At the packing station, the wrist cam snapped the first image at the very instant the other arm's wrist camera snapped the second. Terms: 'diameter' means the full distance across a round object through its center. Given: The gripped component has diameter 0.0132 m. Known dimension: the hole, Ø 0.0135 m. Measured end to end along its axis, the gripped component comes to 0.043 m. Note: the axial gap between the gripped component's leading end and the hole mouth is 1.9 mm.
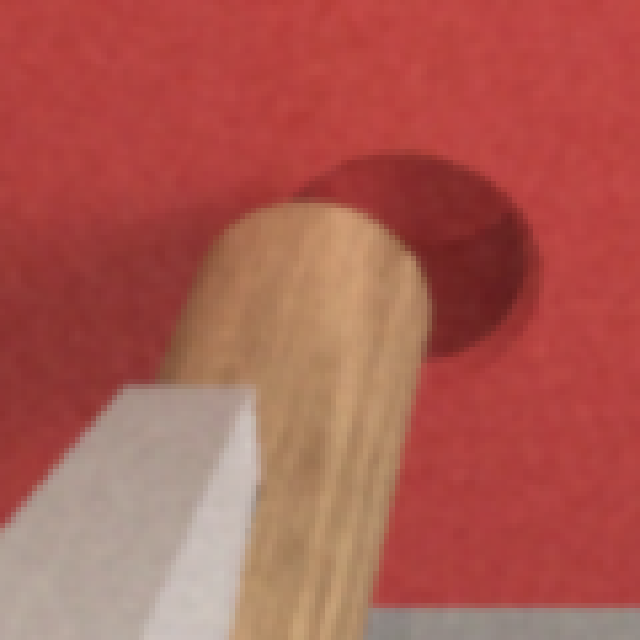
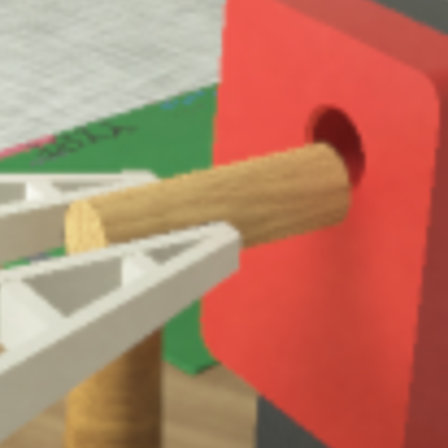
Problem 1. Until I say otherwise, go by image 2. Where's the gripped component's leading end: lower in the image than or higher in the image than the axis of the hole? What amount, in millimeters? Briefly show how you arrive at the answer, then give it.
Tip at (325, 184), hole at (333, 151)
Gap along the axis ≈ 1.9 mm
Pushed straight in, it lands at (334, 182)
Its miss has a component of 30.5 px down in the image
Scale that way ≈ 6.29 px/mm
Offset = 30.5 / 6.29 = 4.8 mm
Answer: 4.8 mm lower

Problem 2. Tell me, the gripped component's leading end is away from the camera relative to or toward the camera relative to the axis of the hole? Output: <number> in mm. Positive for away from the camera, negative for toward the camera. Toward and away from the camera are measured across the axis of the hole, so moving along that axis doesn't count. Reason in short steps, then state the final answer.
Image 2: tip at (325, 184), hole at (333, 151)
Image 1: tip at (310, 308), hole at (404, 272)
Let g be the gap along the axis, d the offset away from image 2's camera, and s the offset downward in image 2
s ≈ 4.8 mm
In image 2 it looks 2.5 mm out along the axis: 0.79 g + 0.61 d - 0.01 s = 2.5
In image 1 it looks 2.7 mm out along the axis: 0.59 g - 0.61 d + 0.53 s = 2.7
Solving: g = 2.0 mm, d = 1.6 mm
Answer: +1.6

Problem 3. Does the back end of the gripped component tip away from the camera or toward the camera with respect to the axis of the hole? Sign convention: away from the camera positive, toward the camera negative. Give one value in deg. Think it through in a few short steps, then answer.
Tip at (325, 184)
30 mm back along its center line: (164, 224)
If it were straight, that would be at (170, 224)
The difference has a component of 5.9 px away from the camera
At about 3.52 px/mm, that's 5.9 / 3.52 = 1.7 mm
Its back end leans asin(1.7 / 30) = 3° that way, so its tip points toward the camera
Answer: +3
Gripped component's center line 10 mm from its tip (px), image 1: (277, 421)
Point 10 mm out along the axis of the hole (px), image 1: (383, 389)
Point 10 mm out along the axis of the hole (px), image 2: (284, 163)
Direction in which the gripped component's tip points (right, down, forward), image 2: [0.81, -0.11, 0.57]
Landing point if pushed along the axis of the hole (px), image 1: (315, 287)
